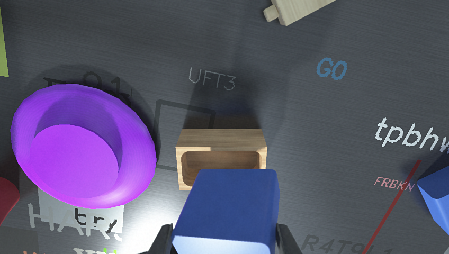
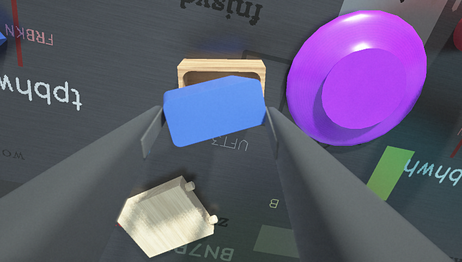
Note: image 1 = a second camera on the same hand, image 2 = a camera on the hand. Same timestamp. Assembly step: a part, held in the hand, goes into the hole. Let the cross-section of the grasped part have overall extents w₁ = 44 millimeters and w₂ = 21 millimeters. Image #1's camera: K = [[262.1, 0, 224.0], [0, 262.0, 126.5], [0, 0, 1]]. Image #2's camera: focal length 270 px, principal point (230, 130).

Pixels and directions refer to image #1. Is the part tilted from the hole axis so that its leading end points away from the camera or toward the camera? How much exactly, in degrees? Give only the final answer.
11° toward
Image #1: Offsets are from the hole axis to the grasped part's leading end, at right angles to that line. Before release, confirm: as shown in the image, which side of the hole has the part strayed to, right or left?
Right
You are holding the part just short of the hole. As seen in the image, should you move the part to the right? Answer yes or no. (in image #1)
No
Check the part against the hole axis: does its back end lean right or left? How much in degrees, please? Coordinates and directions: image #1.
14° left
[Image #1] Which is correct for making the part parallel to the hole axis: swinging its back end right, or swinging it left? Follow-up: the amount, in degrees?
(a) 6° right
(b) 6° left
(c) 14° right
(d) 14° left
c
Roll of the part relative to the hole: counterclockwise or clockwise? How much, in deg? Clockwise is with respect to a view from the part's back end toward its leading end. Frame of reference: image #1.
12° counterclockwise
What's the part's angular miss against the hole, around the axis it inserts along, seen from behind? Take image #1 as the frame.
12 degrees counterclockwise
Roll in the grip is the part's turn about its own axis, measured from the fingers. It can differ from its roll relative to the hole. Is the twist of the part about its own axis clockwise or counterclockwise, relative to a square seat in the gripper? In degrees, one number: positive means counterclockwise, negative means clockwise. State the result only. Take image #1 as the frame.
13
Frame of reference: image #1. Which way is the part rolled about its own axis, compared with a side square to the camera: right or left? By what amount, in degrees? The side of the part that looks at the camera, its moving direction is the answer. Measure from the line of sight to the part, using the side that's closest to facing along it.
21° left
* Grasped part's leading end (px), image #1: (238, 182)
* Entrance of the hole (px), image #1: (221, 169)
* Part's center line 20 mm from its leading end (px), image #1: (231, 212)
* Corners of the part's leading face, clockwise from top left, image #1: (197, 169), (276, 168), (280, 196), (207, 194)
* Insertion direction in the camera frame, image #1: [0.00, -0.41, 0.91]
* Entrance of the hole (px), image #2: (221, 91)
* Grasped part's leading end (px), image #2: (204, 100)
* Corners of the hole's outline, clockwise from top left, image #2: (181, 70), (261, 71), (258, 111), (184, 110)
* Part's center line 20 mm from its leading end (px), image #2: (209, 105)
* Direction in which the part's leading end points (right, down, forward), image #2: [-0.24, -0.23, 0.94]
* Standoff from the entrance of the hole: 15.0 mm
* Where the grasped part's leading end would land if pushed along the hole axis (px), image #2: (206, 93)
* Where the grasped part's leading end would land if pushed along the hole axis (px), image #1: (237, 167)
